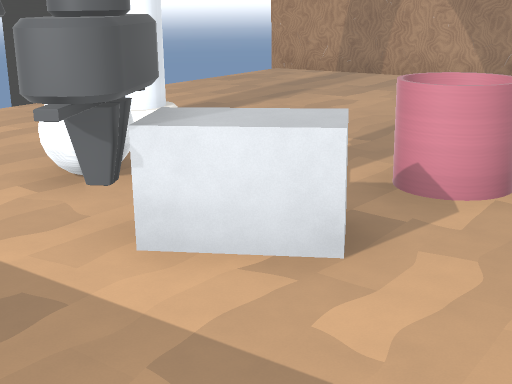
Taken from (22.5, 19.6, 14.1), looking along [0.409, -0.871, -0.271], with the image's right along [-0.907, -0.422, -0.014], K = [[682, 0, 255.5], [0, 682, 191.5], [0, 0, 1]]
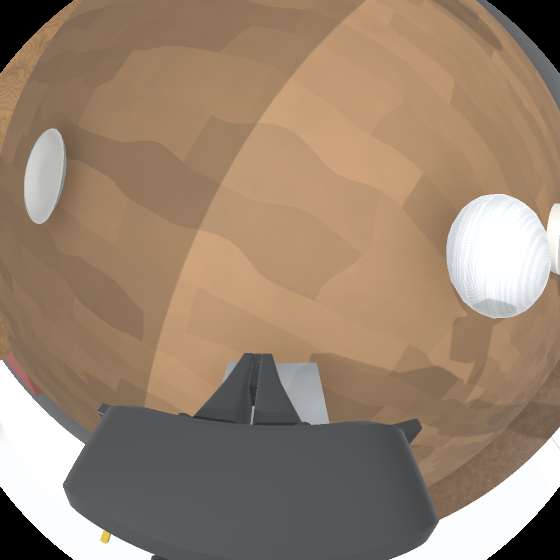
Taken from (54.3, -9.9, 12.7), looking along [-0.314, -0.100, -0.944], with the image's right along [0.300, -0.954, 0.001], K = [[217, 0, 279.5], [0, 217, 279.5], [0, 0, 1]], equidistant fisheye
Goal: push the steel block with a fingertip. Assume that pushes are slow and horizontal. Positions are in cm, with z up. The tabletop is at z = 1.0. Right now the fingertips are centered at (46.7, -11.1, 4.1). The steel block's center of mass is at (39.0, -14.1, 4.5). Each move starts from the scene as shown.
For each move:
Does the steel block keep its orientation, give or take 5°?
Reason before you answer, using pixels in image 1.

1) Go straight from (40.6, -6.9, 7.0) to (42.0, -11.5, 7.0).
Center of mass: (246, 177)
Path: (148, 157) to (174, 137)
Looking along the push, its line passes 3.6 cm left of the center of mass.
Pushing on the left turns it clockwise.
Answer: No.

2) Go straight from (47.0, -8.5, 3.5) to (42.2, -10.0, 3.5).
Center of mass: (246, 177)
Path: (69, 204) to (158, 207)
Looking along the push, its line passes 3.0 cm right of the center of mass.
Pushing on the right turns it counterclockwise.
Answer: No.

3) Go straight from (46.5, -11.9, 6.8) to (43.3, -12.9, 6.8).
Center of mass: (246, 177)
Path: (110, 134) to (167, 135)
Looking along the push, its line passes 0.1 cm left of the center of mass.
That leaves almost no lever to turn it.
Answer: Yes.
